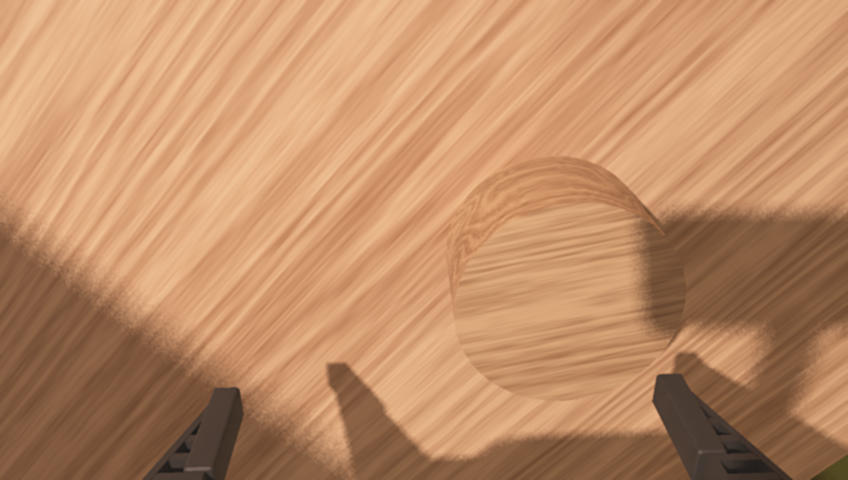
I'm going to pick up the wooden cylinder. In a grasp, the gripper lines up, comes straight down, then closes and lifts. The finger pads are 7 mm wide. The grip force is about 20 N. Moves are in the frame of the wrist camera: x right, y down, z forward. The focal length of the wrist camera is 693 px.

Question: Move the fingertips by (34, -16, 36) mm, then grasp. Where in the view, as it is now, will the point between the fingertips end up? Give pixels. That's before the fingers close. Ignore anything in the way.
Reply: (553, 318)

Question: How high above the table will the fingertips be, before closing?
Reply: 15 mm

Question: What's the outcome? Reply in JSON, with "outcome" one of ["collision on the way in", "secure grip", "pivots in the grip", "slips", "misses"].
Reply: {"outcome": "secure grip"}
